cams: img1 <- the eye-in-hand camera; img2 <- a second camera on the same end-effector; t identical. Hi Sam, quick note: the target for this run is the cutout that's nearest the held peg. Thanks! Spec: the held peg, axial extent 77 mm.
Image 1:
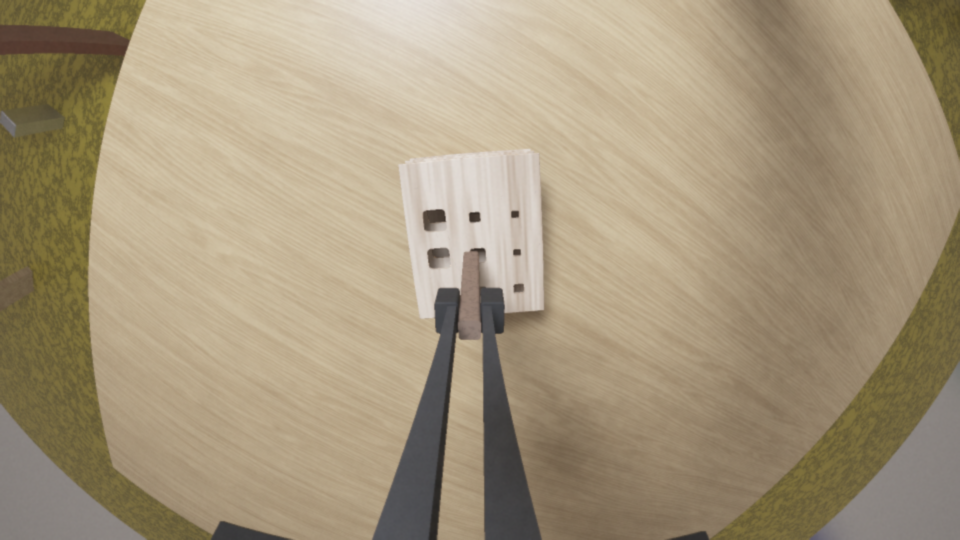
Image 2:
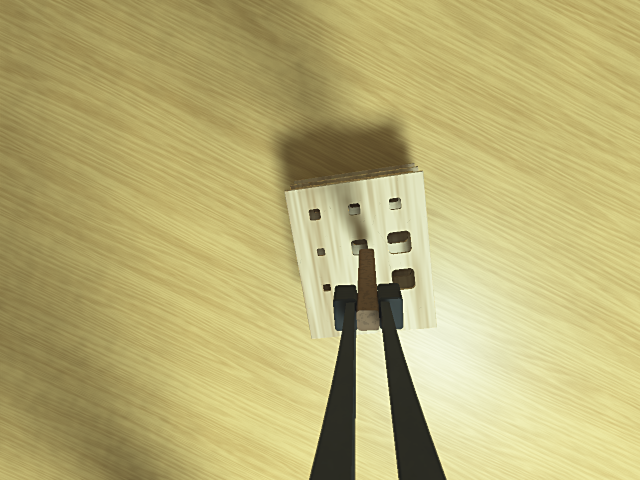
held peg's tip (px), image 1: x=471, y=258
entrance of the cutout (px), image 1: x=477, y=255
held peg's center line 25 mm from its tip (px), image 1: x=470, y=276
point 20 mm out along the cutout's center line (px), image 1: x=477, y=268
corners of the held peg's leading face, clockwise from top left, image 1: x=463, y=251, x=478, y=251, x=478, y=265, x=463, y=265
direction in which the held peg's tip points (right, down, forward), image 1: [-0.01, -0.37, 0.93]
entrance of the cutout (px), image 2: x=359, y=247
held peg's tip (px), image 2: x=366, y=256
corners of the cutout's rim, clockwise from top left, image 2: x=350, y=240, x=366, y=238, x=368, y=254, x=352, y=256
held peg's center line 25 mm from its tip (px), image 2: x=367, y=271
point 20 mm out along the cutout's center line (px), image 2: x=359, y=258
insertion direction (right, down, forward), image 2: [0.10, -0.29, 0.95]
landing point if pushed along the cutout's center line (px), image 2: x=366, y=250
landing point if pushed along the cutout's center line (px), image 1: x=471, y=252
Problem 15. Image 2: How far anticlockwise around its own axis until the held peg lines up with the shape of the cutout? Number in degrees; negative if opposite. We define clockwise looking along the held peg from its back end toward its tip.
4
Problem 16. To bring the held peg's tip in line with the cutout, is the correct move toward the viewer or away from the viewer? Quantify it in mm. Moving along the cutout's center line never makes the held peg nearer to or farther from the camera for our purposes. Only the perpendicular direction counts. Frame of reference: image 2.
1.8 mm toward
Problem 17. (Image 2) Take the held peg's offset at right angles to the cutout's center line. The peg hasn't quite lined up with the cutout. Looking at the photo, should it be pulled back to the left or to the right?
It should be pulled back to the left.
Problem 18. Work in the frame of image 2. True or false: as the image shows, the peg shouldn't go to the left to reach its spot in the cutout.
False
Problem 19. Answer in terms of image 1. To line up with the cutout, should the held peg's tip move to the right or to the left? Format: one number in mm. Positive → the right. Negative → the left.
3.9
